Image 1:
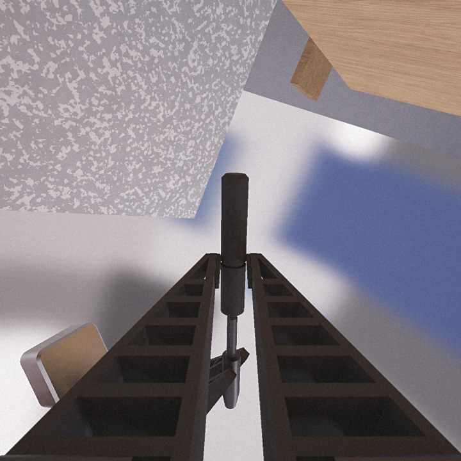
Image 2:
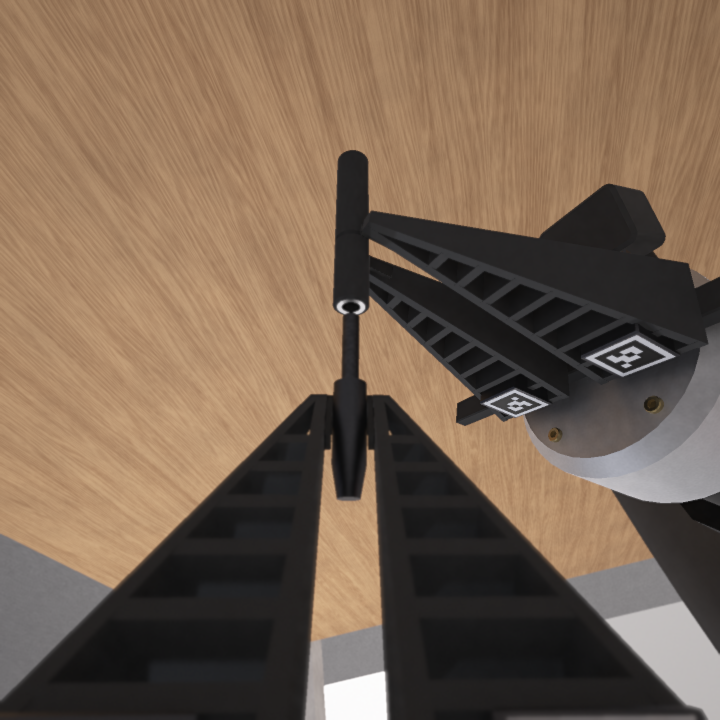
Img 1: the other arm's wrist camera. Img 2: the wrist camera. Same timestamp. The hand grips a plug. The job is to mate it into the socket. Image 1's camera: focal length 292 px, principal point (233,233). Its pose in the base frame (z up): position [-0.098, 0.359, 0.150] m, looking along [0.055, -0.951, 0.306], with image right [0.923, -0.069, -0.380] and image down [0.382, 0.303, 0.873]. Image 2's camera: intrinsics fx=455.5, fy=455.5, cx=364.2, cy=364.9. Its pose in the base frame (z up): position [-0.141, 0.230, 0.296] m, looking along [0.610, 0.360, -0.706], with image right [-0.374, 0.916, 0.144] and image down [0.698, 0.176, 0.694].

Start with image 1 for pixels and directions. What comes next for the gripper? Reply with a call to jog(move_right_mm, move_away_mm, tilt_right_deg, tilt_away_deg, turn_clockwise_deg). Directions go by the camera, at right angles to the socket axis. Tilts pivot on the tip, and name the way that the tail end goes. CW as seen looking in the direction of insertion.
jog(0.0, 0.0, 0, 0, 0)
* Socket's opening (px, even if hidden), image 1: (232,310)
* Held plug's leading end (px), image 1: (232,315)
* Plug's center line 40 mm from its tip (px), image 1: (230,398)
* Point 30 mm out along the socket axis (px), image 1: (231,375)
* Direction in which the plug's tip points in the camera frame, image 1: [0.02, -0.95, -0.30]
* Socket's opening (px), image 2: (351,307)
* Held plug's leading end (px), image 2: (351,315)
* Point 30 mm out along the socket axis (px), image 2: (349,426)
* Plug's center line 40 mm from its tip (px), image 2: (348,484)
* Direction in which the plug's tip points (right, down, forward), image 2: [0.00, -0.90, 0.44]
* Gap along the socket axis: 2.3 mm
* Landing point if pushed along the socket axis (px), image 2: (351,307)
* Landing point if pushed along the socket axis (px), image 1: (232,310)
